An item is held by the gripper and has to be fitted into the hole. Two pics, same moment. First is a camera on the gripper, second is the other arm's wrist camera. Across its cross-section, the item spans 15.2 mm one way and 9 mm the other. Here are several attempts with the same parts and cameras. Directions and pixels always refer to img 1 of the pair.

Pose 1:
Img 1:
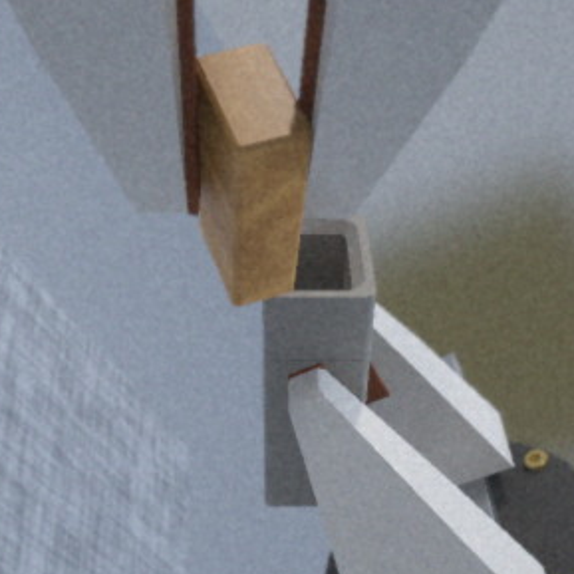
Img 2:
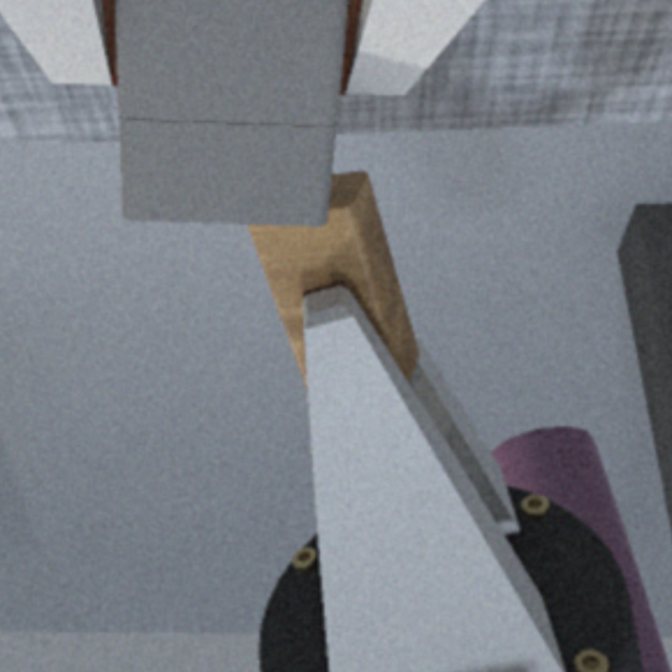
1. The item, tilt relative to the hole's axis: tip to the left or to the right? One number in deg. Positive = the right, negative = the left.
-3.1

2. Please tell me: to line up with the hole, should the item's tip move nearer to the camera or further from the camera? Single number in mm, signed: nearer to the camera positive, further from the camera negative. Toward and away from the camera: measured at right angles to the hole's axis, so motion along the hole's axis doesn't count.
-10.2

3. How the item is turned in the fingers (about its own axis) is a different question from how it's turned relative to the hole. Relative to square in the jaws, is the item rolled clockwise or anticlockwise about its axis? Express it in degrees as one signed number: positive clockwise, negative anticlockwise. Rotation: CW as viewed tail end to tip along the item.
-21.4
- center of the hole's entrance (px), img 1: (316, 252)
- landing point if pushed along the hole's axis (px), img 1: (246, 291)
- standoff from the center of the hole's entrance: 5.6 mm

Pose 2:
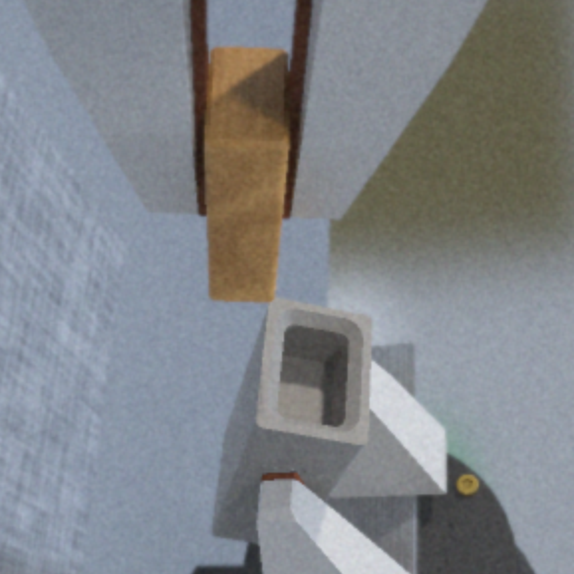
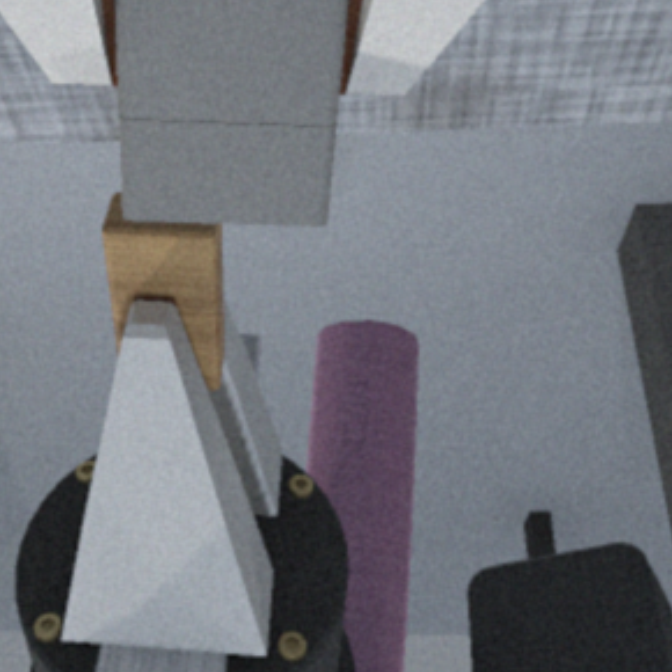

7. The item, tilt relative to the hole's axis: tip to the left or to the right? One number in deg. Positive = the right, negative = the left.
7.6

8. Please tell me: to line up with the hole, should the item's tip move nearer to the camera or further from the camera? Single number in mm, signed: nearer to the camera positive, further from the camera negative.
5.4

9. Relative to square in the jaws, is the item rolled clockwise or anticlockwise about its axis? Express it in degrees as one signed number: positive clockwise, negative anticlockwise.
0.0
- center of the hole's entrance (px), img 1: (316, 368)
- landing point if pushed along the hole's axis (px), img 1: (230, 304)
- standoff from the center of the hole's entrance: 11.3 mm

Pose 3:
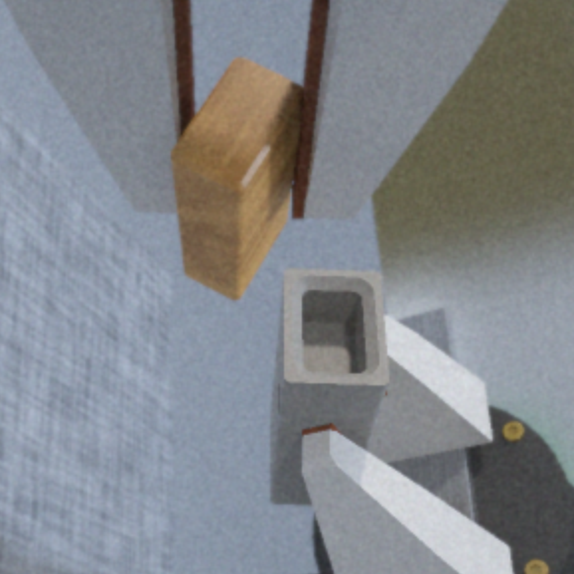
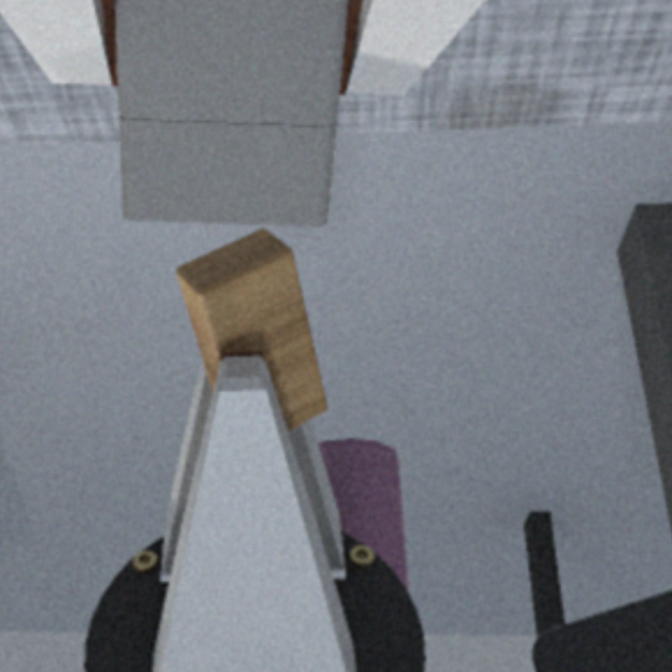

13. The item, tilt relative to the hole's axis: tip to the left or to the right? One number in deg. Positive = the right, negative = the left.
-1.5

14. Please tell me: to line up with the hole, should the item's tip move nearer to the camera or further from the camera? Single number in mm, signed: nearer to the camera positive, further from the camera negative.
-2.6

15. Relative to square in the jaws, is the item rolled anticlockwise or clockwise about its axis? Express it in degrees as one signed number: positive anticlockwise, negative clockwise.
-27.4
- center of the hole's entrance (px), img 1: (334, 324)
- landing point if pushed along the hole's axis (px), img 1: (234, 327)
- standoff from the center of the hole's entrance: 19.5 mm

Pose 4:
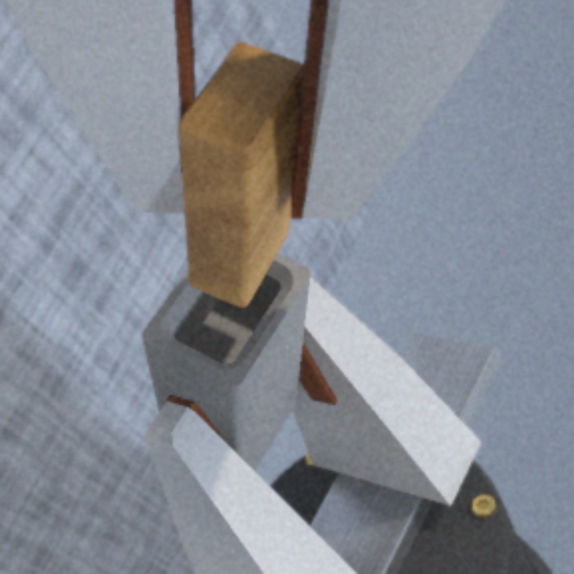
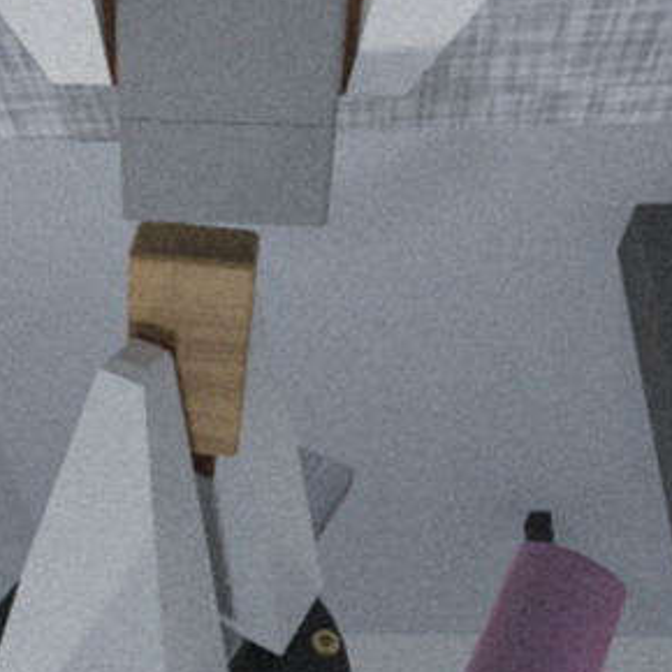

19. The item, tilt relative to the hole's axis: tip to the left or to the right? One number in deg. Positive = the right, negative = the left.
-1.4

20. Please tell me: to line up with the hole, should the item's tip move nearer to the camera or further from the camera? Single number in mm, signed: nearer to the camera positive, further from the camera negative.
2.9

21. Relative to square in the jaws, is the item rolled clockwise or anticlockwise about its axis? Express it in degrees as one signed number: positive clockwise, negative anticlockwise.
24.0
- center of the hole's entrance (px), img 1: (227, 303)
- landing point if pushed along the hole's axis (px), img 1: (240, 286)
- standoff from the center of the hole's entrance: 7.2 mm

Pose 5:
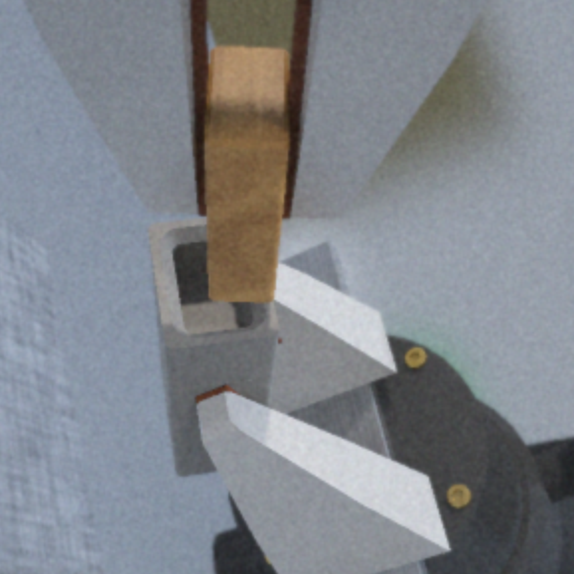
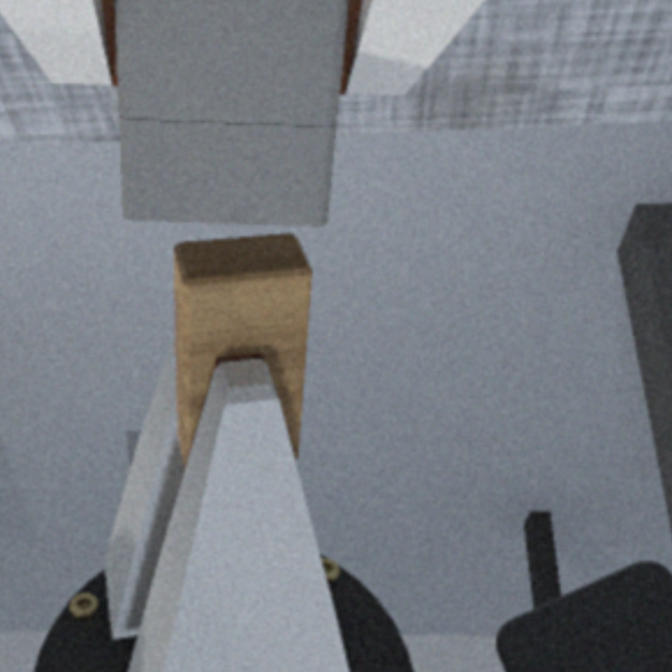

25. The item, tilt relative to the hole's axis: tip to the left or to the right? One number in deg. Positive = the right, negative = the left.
1.0

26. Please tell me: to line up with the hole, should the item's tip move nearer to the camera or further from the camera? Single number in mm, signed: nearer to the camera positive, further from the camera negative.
-1.3

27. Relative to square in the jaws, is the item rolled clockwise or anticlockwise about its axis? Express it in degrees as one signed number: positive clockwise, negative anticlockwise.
0.0
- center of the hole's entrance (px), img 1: (211, 277)
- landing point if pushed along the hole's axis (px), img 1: (241, 285)
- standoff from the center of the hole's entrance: 6.5 mm

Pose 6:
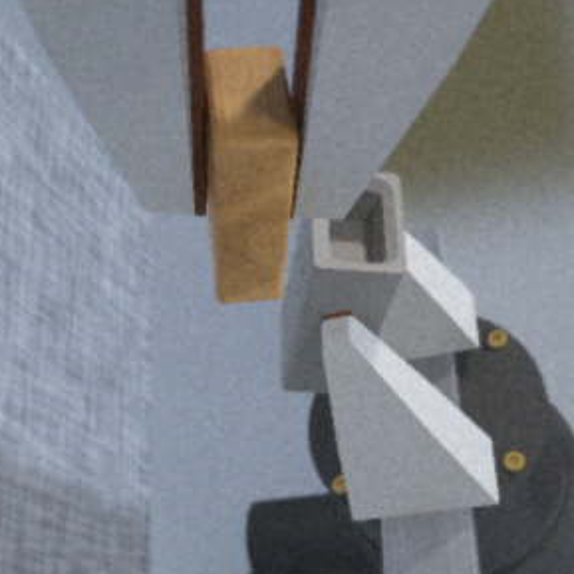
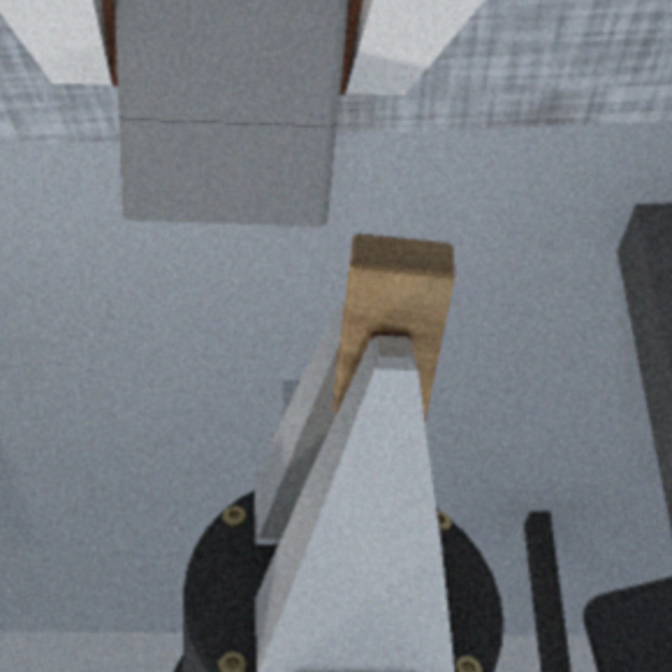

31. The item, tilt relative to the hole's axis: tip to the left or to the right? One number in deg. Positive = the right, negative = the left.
3.6

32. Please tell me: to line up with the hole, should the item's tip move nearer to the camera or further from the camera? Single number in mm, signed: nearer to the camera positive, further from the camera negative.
-30.0

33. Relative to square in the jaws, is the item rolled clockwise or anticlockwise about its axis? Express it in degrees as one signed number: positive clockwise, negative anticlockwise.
-7.5
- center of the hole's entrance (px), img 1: (358, 218)
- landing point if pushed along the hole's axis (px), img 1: (232, 336)
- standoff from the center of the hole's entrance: 21.2 mm
